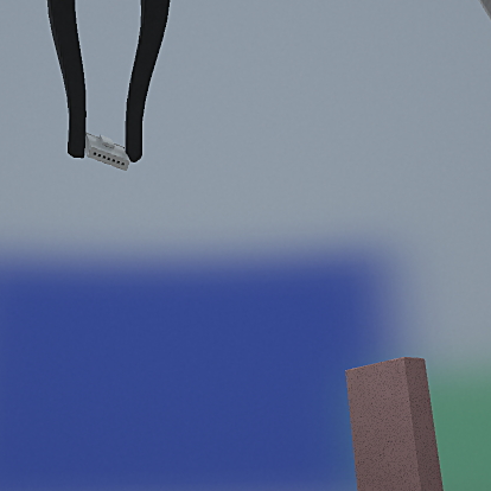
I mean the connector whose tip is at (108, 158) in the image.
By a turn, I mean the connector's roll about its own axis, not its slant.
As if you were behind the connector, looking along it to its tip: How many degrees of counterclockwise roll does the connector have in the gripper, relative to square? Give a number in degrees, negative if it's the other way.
16
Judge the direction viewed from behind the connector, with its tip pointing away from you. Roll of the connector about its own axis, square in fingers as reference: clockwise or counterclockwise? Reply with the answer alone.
Counterclockwise
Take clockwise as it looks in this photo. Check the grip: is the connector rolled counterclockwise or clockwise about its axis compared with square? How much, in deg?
Clockwise, 16 deg
